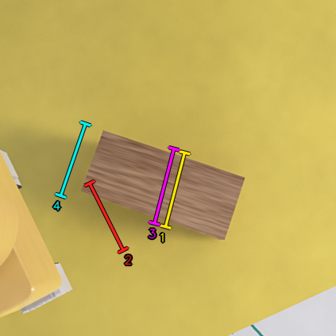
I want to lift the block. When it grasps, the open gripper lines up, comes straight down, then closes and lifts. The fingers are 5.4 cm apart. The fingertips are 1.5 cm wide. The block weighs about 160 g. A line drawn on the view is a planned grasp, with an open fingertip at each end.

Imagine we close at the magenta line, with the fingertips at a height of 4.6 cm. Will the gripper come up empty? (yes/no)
no
